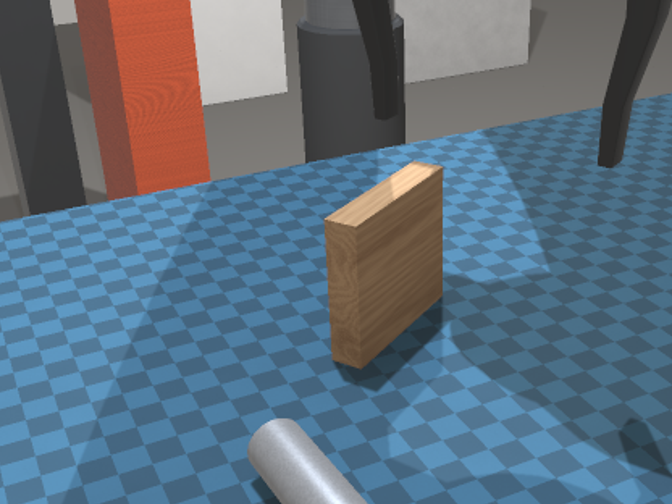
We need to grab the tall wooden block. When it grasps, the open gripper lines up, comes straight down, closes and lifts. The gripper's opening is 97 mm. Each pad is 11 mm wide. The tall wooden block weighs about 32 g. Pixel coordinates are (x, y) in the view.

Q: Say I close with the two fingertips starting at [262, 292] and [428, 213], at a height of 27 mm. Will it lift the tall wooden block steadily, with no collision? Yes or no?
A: No
